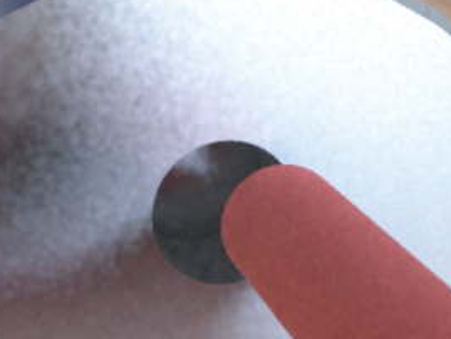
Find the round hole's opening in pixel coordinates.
(224, 213)
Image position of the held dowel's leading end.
(281, 223)
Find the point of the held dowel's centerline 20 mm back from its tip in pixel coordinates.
(326, 271)
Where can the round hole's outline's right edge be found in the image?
(297, 213)
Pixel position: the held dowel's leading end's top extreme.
(285, 164)
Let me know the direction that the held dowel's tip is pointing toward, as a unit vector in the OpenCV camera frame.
[0.00, -0.35, 0.94]
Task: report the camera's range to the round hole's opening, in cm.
20.5 cm
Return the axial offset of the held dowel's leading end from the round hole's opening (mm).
7.0 mm
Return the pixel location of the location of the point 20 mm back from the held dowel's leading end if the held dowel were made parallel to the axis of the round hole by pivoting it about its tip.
(328, 271)
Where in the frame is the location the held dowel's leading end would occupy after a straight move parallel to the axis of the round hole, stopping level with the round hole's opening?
(266, 209)
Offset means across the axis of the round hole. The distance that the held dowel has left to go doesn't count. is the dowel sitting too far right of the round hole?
yes
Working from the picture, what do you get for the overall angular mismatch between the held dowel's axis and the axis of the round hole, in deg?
1°
